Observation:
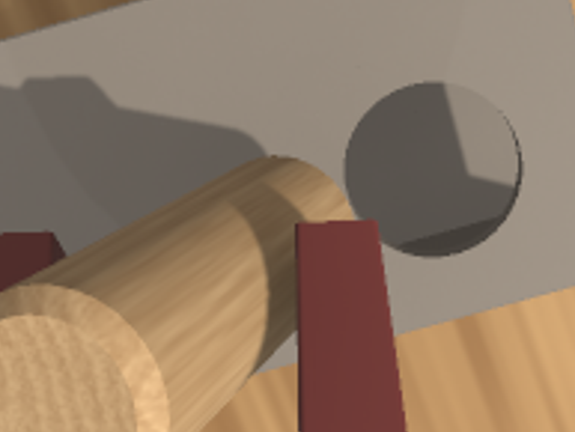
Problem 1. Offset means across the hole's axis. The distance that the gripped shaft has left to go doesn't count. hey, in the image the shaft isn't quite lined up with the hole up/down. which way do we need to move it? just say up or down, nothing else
up
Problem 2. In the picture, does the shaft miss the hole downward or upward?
It misses downward in the picture.
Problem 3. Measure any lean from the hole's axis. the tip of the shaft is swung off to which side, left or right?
right
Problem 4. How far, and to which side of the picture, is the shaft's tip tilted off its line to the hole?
15° to the right
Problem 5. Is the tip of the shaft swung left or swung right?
It's swung right.
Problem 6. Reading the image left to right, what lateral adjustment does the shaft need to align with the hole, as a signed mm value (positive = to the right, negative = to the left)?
+20.6 mm
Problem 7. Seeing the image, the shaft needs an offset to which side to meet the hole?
The right
